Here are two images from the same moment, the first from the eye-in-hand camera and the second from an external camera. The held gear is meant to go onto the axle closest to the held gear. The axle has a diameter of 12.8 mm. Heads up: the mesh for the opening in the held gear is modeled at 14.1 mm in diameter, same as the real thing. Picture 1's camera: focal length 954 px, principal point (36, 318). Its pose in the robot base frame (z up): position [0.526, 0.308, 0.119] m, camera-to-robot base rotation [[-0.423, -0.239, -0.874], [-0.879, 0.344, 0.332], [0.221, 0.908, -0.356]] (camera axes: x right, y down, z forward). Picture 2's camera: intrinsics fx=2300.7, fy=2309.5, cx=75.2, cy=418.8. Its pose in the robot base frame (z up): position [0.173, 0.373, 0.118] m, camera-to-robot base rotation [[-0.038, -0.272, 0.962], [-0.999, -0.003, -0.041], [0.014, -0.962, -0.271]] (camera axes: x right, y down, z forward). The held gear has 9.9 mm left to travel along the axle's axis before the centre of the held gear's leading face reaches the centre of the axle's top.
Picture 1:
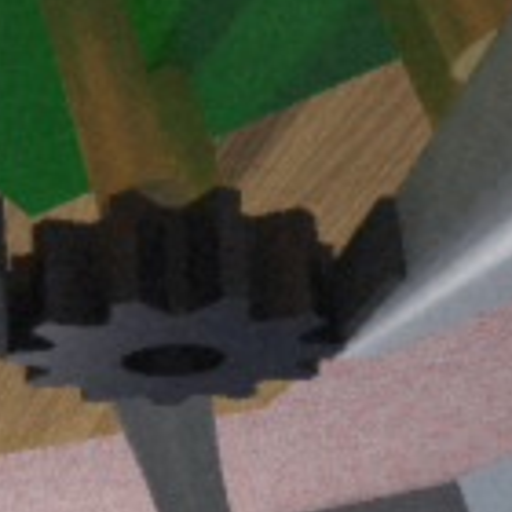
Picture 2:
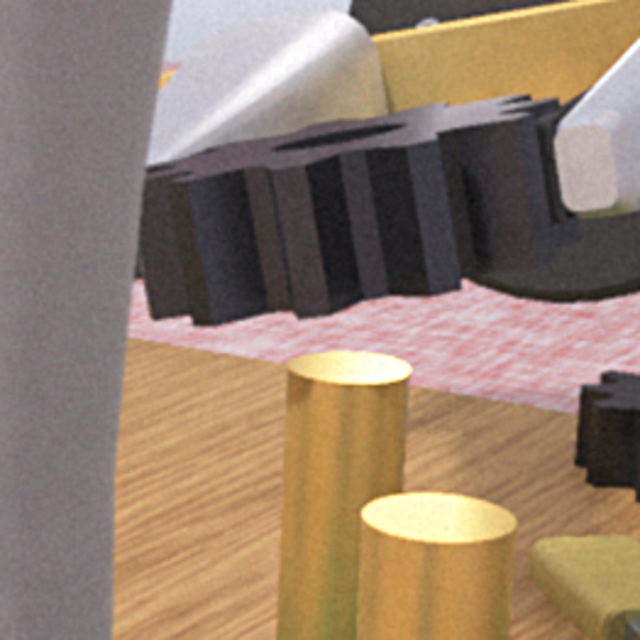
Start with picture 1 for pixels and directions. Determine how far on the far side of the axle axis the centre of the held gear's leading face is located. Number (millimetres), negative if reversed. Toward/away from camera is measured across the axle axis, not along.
+0.5

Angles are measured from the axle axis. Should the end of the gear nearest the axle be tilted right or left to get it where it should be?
left
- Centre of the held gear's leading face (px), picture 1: (167, 263)
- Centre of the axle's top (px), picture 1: (142, 203)
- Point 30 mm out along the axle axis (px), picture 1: (201, 399)
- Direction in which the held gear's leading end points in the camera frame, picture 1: [0.00, -0.93, 0.36]
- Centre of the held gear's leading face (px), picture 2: (362, 275)
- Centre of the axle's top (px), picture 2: (348, 367)
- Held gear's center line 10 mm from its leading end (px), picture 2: (345, 179)
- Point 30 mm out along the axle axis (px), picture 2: (362, 78)
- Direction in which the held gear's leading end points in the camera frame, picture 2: [0.19, 0.96, 0.18]
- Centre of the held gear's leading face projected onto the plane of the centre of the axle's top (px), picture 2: (357, 368)
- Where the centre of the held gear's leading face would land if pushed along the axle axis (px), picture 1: (149, 202)

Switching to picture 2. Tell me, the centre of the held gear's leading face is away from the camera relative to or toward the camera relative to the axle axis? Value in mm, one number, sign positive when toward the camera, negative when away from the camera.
+0.5

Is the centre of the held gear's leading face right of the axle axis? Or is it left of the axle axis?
Right

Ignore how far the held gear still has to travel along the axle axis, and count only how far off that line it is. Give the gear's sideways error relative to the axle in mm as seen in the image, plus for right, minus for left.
+1.0 mm
